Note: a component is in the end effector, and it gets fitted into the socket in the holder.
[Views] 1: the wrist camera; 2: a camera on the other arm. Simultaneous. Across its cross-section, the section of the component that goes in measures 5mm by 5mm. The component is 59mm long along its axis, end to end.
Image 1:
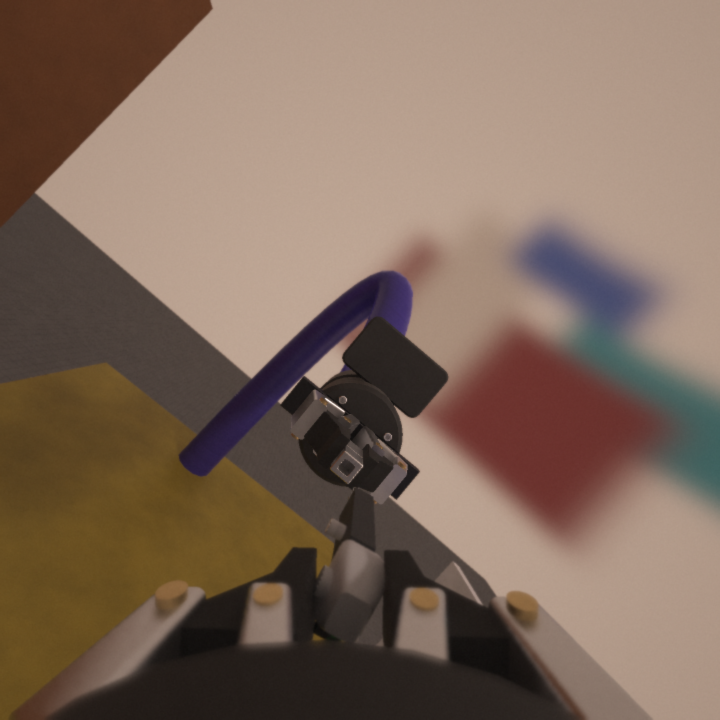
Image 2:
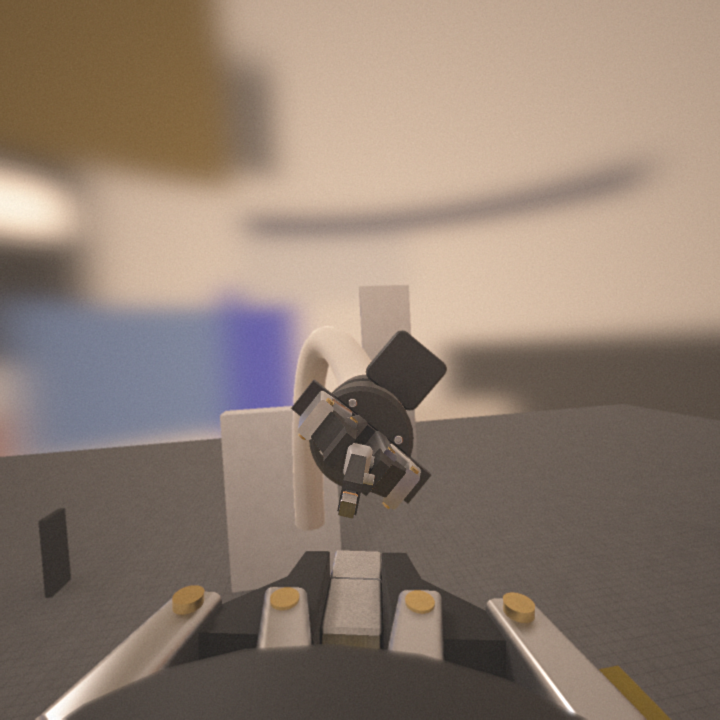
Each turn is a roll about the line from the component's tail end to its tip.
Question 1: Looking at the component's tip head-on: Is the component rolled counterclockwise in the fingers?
Yes
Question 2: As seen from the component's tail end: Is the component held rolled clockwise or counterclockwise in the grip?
Clockwise
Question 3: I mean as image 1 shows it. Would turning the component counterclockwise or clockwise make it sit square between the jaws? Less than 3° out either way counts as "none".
Counterclockwise
